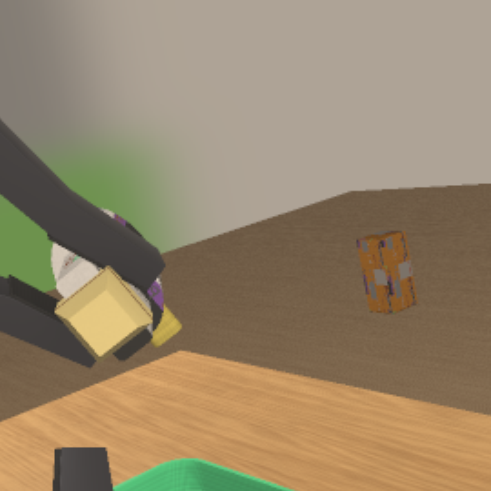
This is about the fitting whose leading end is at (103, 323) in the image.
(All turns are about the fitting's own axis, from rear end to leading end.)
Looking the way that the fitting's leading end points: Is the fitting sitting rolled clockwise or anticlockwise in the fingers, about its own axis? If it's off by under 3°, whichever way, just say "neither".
anticlockwise
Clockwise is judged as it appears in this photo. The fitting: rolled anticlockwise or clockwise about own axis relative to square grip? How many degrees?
clockwise, 16°
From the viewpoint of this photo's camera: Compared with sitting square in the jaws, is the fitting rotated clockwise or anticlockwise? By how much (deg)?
clockwise, 16°
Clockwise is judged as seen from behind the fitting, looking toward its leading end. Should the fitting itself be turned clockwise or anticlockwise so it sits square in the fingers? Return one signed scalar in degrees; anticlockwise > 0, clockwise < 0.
-16
